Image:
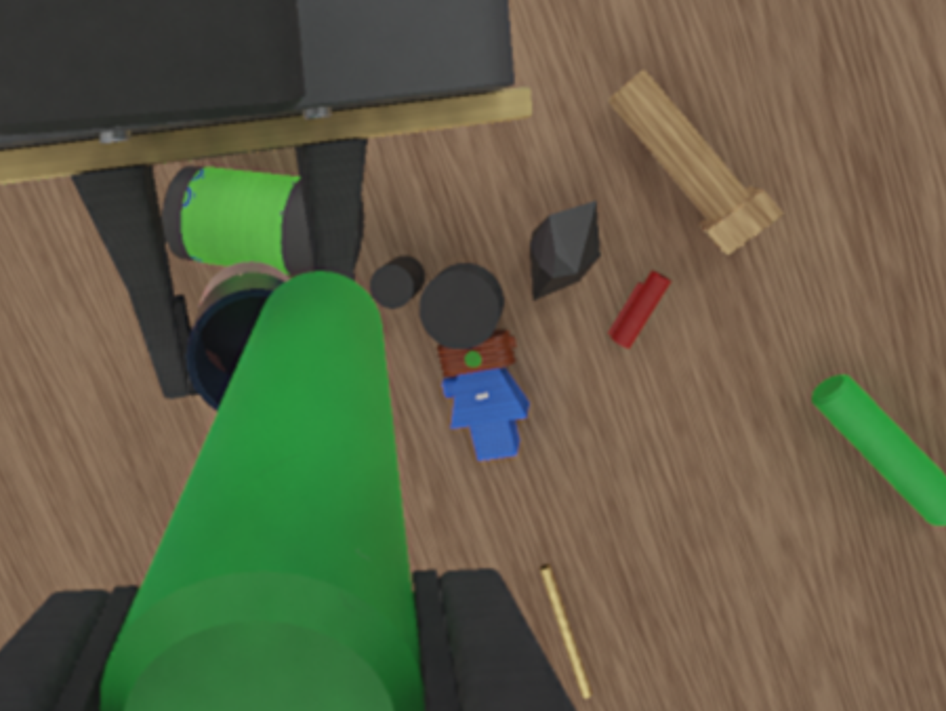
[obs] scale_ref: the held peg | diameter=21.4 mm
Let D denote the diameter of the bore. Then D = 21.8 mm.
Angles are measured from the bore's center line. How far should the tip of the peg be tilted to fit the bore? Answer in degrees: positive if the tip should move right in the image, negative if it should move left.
-9°
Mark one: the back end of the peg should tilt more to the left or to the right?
right
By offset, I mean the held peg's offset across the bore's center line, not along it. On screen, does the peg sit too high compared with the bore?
Yes
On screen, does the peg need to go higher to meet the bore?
No
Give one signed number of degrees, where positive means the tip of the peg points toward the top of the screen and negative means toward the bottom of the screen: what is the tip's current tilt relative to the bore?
7
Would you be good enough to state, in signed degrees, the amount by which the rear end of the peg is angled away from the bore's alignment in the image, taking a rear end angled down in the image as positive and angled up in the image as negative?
+7°
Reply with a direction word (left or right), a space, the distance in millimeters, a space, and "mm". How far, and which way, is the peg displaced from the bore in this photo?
right 11.1 mm
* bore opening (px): [257, 356]
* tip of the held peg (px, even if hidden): [321, 328]
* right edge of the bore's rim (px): [318, 354]
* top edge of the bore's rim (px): [255, 296]
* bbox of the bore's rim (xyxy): [194, 296, 318, 415]
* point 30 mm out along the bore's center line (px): [263, 403]
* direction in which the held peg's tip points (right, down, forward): [-0.04, -0.27, 0.96]
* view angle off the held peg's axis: 18°
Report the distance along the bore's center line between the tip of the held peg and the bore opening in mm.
Can't tell exactly from nearly end-on: probably 0 to 14 mm. A side view would settle it.
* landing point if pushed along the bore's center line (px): [319, 324]
